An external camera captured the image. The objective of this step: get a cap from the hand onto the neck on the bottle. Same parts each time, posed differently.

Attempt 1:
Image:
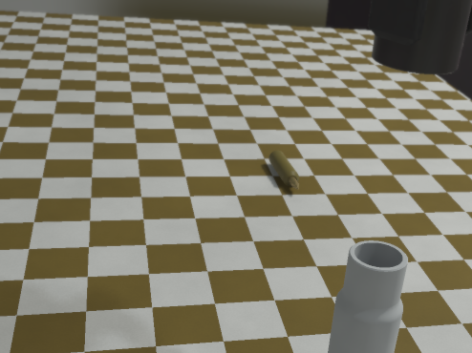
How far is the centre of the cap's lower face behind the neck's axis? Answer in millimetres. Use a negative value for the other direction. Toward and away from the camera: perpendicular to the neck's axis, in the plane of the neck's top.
0.0
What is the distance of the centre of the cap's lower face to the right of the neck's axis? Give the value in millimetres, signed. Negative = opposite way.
0.0
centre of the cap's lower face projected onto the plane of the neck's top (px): (378, 254)
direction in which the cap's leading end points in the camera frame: [-0.10, 0.83, 0.54]

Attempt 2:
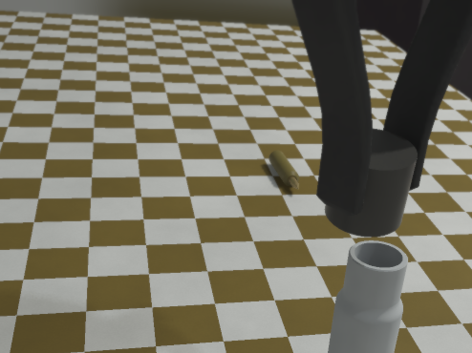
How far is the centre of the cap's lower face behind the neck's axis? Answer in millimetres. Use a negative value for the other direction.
-5.6
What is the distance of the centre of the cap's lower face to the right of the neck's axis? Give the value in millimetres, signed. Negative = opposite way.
-7.4
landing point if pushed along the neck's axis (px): (355, 259)
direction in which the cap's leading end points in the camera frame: [-0.11, 0.75, 0.65]

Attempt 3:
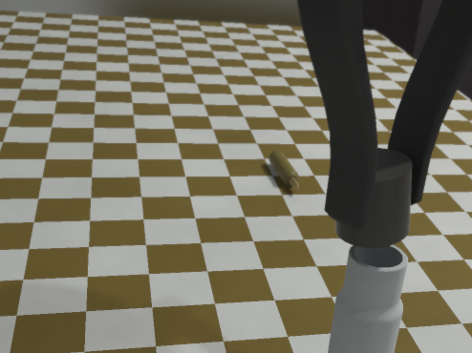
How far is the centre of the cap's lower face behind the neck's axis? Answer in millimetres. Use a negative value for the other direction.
+3.1
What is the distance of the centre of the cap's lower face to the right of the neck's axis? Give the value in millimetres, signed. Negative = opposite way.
-3.6
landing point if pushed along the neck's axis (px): (369, 248)
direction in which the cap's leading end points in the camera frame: [0.05, 0.81, 0.58]

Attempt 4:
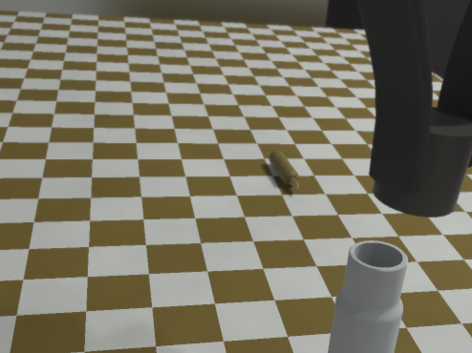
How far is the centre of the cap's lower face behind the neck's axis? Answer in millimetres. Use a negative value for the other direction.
-16.7
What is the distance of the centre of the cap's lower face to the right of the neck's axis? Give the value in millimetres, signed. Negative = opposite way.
+7.3
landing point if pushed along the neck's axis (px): (395, 283)
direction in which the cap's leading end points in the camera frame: [-0.16, 0.83, 0.53]

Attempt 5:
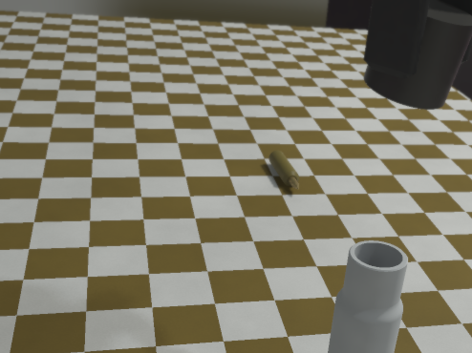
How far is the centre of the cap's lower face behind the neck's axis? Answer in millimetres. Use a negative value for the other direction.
-0.9
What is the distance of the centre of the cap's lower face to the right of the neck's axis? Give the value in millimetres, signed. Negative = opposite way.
-1.5
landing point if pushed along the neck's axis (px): (374, 255)
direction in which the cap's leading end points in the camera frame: [-0.26, 0.77, 0.59]

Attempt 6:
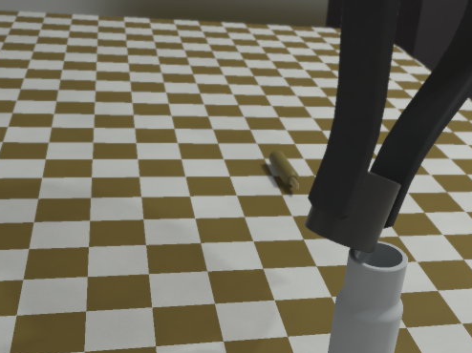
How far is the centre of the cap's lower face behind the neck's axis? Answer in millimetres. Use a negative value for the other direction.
-2.5
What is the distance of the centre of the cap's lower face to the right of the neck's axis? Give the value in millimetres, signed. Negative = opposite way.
-14.2
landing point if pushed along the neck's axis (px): (336, 251)
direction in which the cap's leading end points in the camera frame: [-0.36, 0.91, 0.22]

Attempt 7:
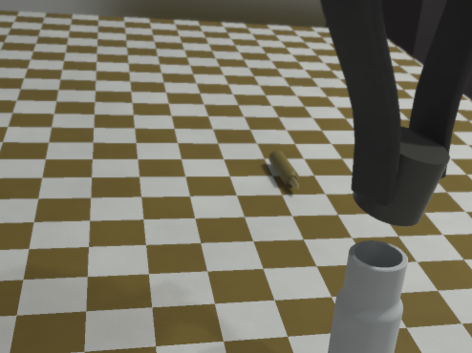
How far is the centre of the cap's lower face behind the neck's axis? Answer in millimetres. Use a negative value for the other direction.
+10.4
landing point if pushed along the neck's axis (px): (380, 240)
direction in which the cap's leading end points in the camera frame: [-0.30, 0.76, 0.57]

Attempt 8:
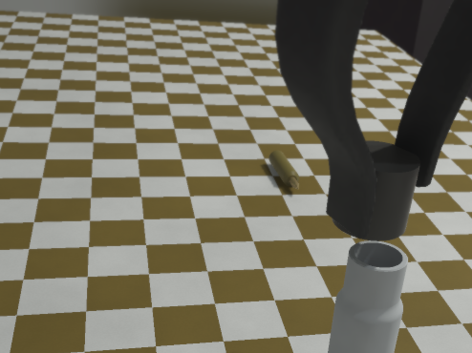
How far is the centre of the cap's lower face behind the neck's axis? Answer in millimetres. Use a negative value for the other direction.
+1.5
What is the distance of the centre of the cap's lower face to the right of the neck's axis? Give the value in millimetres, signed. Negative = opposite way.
-5.2
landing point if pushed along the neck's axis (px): (364, 250)
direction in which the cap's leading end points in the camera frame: [-0.12, 0.83, 0.55]
